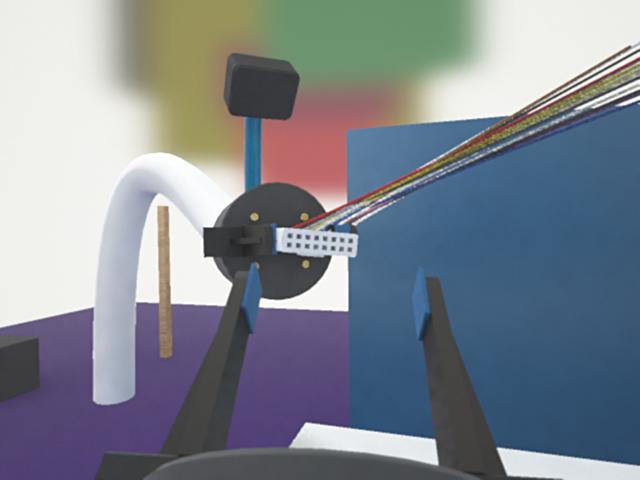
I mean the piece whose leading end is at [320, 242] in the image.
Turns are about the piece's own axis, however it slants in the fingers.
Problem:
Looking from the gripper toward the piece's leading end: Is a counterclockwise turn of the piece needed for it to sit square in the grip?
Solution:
no
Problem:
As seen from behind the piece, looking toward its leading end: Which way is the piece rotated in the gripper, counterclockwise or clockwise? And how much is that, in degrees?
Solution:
counterclockwise, 5 degrees
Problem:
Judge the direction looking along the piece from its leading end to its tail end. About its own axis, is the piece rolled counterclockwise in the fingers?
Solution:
no
